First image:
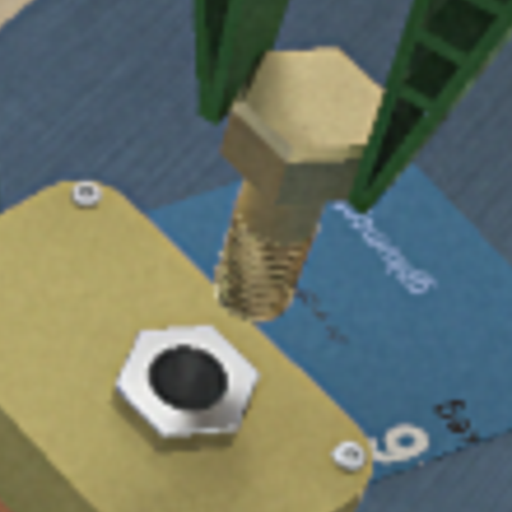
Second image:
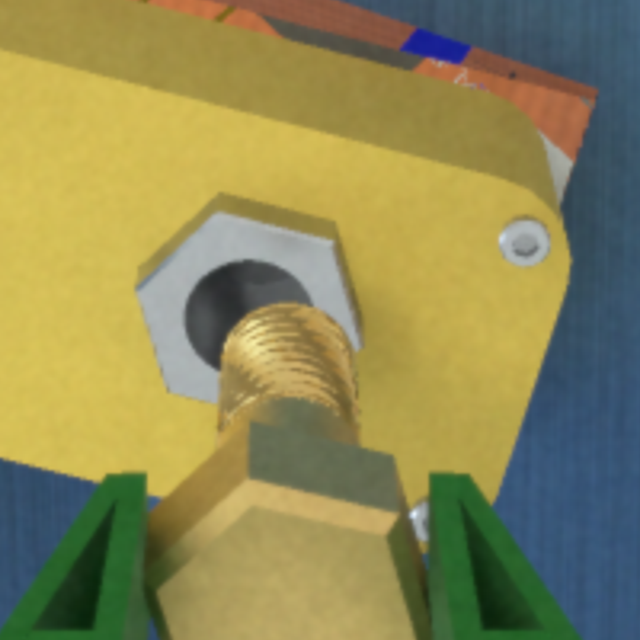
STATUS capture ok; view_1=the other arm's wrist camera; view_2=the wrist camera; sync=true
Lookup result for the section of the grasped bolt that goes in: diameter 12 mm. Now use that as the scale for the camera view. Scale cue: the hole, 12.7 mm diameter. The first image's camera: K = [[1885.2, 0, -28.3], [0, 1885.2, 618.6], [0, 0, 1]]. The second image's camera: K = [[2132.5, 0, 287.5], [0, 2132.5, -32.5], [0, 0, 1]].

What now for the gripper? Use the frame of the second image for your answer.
Shift the grasped bolt 3.8 mm left and 5.9 mm away from the camera. Then guide it straight in.
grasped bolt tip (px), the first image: [251, 292]
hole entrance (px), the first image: [187, 378]
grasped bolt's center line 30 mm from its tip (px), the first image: [298, 149]
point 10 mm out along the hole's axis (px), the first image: [197, 338]
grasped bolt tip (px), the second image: [288, 361]
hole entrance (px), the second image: [249, 320]
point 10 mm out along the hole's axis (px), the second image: [244, 369]
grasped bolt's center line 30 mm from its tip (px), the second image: [288, 547]
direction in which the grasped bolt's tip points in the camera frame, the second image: [0.00, -0.28, 0.96]
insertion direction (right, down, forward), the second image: [0.03, -0.29, 0.96]
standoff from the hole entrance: 19.0 mm
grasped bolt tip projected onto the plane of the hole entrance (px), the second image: [293, 267]
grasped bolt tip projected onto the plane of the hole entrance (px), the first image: [230, 369]
